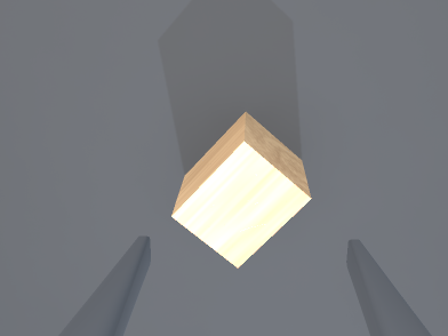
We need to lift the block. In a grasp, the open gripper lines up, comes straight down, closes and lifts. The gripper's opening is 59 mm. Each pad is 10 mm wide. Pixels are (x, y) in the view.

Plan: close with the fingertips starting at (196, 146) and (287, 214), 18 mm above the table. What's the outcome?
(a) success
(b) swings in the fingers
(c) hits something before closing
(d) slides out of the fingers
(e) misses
a
